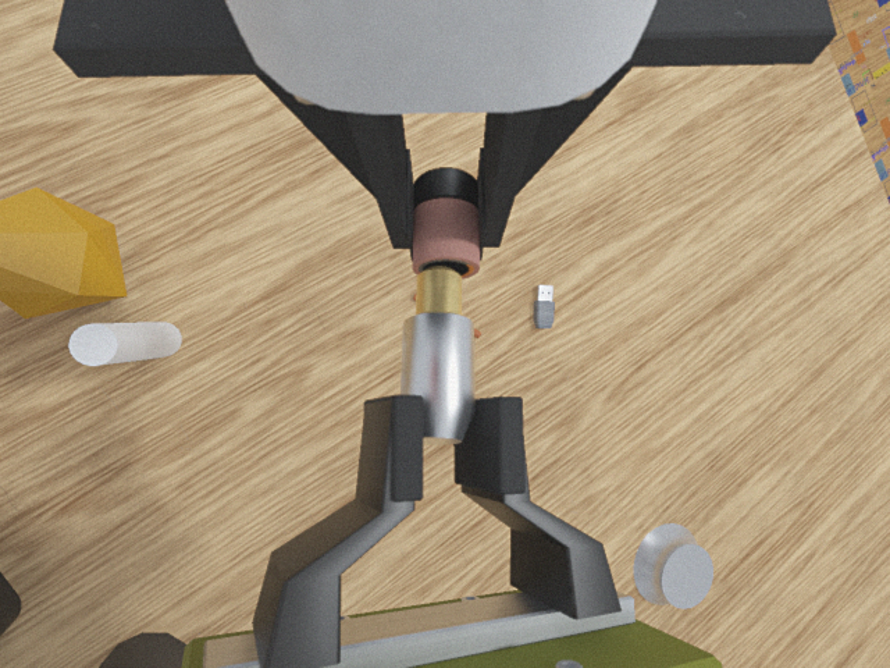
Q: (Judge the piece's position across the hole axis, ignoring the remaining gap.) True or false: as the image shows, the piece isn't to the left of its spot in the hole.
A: False

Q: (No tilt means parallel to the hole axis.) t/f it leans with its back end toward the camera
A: true

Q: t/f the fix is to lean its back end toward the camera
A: false

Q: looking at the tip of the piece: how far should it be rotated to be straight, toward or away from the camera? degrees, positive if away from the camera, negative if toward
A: -5.9°
